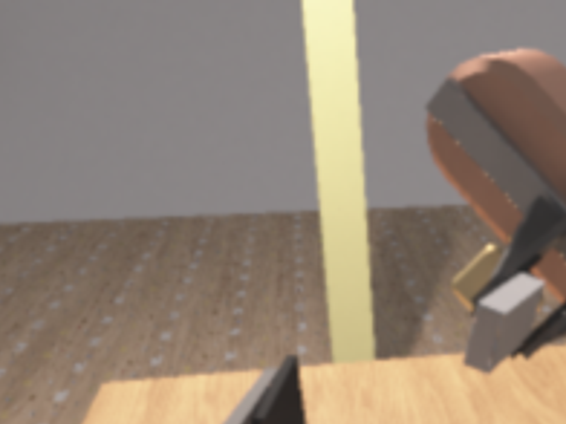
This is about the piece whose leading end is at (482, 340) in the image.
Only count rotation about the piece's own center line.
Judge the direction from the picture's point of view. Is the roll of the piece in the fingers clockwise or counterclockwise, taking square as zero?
Counterclockwise
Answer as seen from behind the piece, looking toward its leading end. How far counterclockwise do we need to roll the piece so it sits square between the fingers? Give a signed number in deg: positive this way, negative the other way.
28
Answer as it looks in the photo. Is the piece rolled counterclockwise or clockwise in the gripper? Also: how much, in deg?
28° counterclockwise
